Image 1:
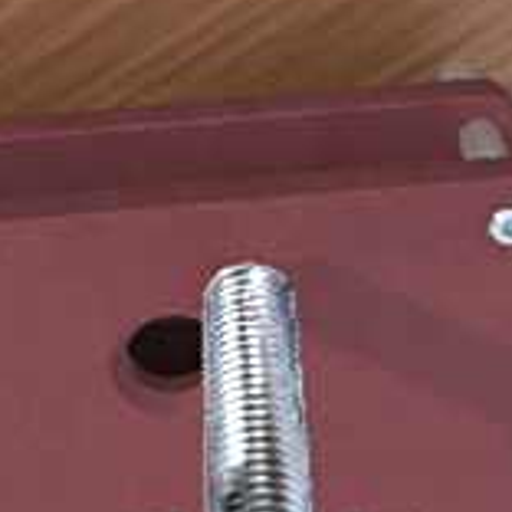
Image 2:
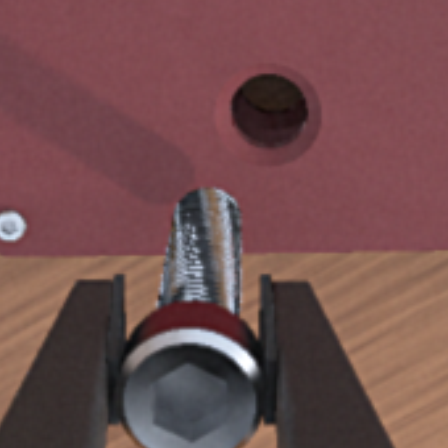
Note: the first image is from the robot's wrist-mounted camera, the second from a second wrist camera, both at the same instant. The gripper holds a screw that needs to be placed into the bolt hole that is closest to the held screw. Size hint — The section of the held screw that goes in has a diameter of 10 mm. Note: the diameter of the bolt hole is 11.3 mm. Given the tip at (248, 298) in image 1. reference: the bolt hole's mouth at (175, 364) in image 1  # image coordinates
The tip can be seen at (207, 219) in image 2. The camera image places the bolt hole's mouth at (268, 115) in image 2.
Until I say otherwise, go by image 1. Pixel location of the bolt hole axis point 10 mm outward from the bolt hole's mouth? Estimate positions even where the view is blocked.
(178, 419)
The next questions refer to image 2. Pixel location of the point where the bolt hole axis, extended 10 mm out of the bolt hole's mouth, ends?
(265, 135)
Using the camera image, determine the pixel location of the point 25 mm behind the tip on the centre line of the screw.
(200, 285)
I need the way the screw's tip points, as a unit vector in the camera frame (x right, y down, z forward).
[0.02, -0.29, 0.96]
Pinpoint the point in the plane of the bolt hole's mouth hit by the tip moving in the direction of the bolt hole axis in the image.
(210, 203)
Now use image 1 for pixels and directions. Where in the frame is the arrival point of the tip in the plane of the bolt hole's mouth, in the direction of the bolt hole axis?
(244, 264)
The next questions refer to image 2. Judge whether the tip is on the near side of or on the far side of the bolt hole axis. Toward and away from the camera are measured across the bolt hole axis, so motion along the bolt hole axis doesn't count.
Far side
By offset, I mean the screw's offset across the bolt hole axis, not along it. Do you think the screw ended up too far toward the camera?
No
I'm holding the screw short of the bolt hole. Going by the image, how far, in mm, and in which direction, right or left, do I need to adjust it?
5.8 mm, right
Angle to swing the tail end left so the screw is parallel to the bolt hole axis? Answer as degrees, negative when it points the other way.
3
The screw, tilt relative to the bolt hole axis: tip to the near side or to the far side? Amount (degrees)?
1° to the far side
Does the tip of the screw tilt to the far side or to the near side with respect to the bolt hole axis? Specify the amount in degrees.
1° to the far side
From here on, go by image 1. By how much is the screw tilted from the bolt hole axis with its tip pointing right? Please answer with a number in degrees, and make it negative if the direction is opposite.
3
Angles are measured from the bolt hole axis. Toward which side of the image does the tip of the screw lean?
Right
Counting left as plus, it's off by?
-8.9 mm
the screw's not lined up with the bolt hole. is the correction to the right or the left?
to the left
